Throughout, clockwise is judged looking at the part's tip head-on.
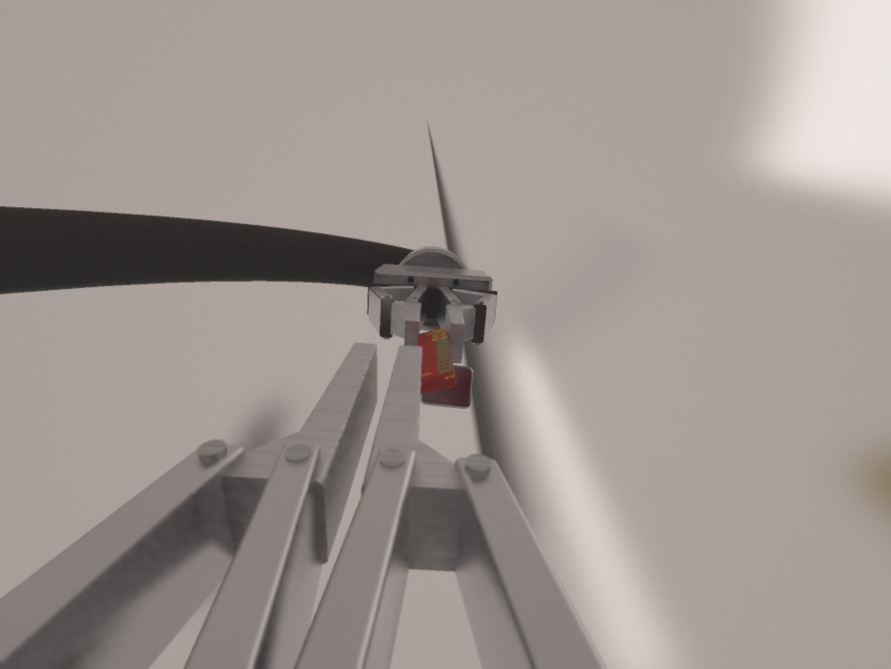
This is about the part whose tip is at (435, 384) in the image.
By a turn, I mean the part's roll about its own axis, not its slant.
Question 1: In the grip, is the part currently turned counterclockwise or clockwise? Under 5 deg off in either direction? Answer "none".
Counterclockwise
